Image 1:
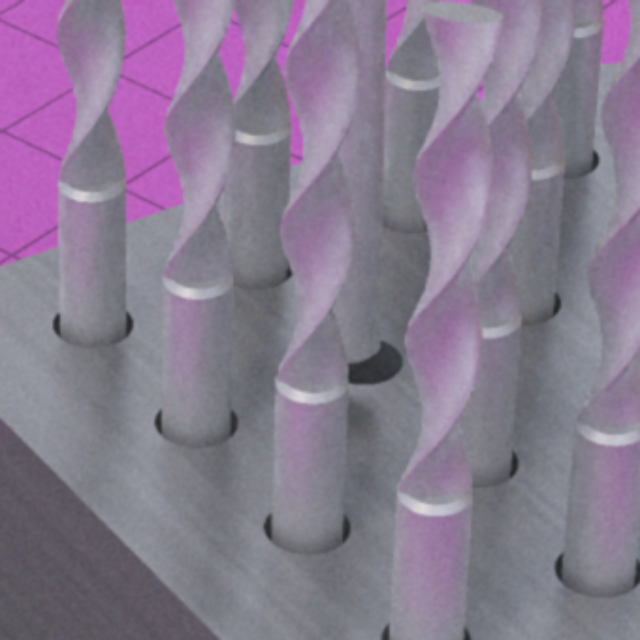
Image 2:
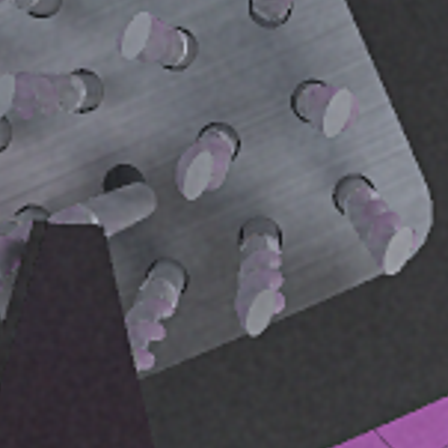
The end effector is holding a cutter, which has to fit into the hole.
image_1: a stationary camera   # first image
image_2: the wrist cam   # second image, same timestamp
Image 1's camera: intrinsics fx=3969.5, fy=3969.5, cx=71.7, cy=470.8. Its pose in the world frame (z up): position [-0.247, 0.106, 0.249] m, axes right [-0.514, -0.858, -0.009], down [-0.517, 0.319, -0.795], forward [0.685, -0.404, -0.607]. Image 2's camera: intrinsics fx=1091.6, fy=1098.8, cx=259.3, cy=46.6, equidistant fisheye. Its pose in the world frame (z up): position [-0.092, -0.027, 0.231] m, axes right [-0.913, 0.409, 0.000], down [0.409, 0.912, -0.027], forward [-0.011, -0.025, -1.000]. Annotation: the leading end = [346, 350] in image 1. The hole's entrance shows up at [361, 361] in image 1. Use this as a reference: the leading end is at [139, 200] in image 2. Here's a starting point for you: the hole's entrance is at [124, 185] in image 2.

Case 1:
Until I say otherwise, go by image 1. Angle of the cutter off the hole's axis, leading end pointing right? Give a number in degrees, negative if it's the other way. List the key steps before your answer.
Leading end at [346, 350]
20 mm back along its center line: [350, 74]
If it were straight, that would be at [356, 94]
The difference has a component of 7.2 px left
At about 15.73 px/mm, that's 7.2 / 15.73 = 0.5 mm
Its back end leans asin(0.5 / 20) = 1° that way, so its leading end points right
Answer: 1
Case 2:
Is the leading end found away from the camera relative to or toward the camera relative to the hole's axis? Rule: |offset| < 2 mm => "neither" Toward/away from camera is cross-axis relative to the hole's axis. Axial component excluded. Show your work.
Leading end at [346, 350], hole at [361, 361]
Gap along the axis ≈ 2.6 mm
Pushed straight in, it lands at [344, 381]
Its miss has a component of 21.6 px toward the camera
Scale that way ≈ 8.73 px/mm
Offset = 21.6 / 8.73 = 2.5 mm
Answer: toward
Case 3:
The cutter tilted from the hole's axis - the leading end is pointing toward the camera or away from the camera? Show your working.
If it were straight, the cutter would be seen about 54° from end-on
It's seen about 62° from end-on
Its back end leans 62 - 54 = 8° away from the camera, so its leading end points toward the camera
Answer: toward
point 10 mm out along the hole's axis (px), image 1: [367, 237]
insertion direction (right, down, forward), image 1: [0.01, 0.79, 0.61]
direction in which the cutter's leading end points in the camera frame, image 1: [0.02, 0.87, 0.50]
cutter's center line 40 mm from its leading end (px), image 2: [33, 246]
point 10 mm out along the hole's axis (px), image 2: [114, 194]
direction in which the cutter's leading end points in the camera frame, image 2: [0.13, 0.03, 0.99]
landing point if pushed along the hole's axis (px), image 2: [141, 197]
